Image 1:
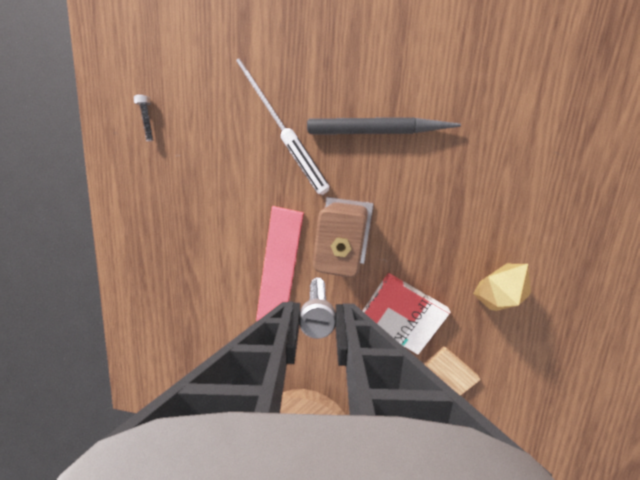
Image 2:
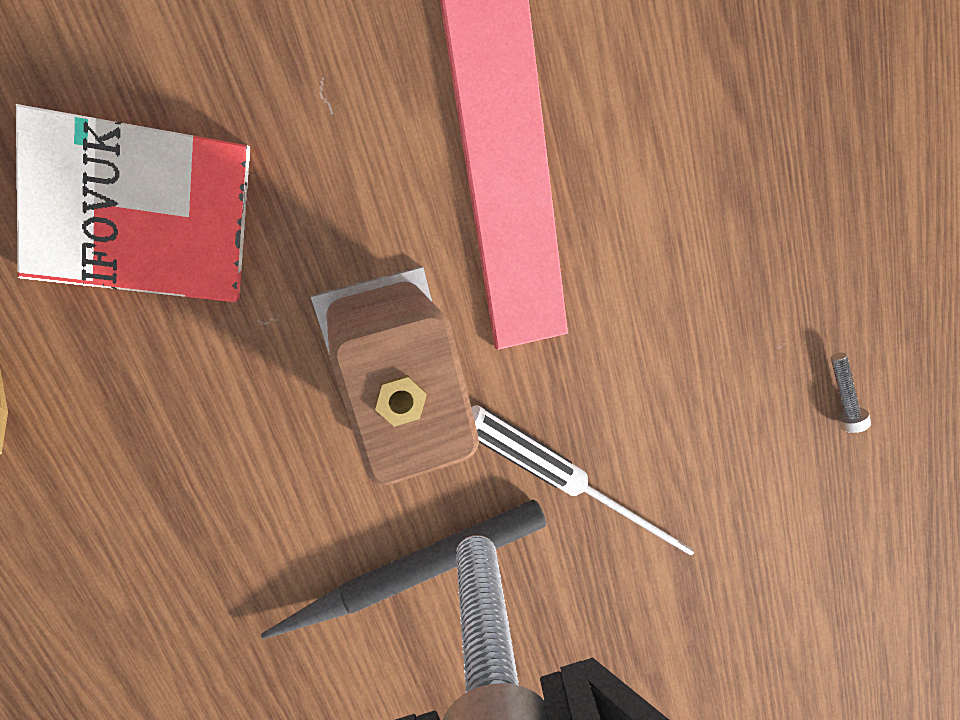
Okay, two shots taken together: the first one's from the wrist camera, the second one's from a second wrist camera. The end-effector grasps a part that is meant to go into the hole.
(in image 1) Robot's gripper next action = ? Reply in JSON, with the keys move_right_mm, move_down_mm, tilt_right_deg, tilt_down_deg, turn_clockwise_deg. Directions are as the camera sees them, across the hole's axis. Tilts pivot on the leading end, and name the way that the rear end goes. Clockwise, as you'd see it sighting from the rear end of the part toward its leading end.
{"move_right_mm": 2.4, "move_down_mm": 0.2, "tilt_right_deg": -10, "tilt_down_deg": 1, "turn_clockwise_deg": 0}
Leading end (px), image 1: (317, 284)
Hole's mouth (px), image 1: (340, 247)
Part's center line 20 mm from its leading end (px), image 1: (317, 304)
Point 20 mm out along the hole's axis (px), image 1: (337, 255)
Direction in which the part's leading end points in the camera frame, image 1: [-0.01, -0.21, 0.98]
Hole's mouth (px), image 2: (401, 402)
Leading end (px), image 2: (475, 551)
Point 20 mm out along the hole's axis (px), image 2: (412, 432)
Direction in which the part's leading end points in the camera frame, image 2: [-0.08, -0.34, 0.94]
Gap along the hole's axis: 68.8 mm
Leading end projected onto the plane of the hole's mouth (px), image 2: (410, 399)
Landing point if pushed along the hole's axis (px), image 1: (337, 247)
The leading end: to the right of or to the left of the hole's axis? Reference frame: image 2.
Right
